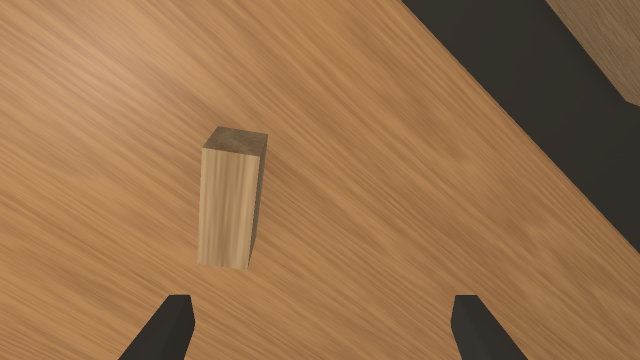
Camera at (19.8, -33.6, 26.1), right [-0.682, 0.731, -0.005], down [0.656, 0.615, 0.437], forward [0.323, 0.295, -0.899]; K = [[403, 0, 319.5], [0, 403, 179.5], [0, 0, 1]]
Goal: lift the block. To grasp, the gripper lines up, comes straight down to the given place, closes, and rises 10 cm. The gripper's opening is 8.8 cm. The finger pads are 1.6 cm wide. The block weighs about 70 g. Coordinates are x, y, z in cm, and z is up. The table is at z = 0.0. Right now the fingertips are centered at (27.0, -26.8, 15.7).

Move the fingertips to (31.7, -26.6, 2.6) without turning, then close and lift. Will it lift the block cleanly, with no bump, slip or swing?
No.

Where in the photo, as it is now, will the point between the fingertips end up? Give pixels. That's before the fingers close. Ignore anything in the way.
(276, 208)

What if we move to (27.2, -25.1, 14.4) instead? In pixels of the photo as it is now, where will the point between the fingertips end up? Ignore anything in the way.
(350, 309)

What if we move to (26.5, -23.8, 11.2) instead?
(377, 265)

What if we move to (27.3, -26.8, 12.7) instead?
(317, 259)
